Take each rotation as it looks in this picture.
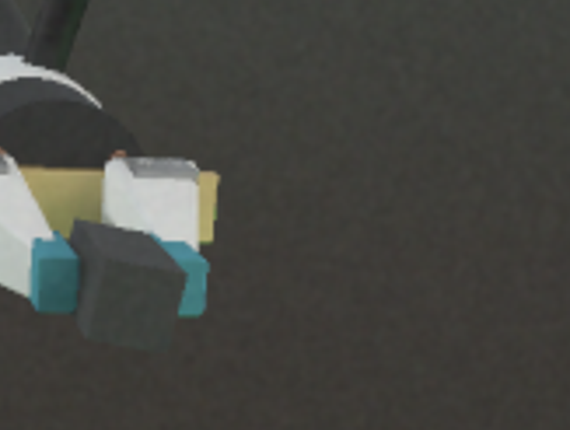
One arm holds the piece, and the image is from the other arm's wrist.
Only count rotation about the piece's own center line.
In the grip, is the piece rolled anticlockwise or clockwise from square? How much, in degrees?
clockwise, 10°
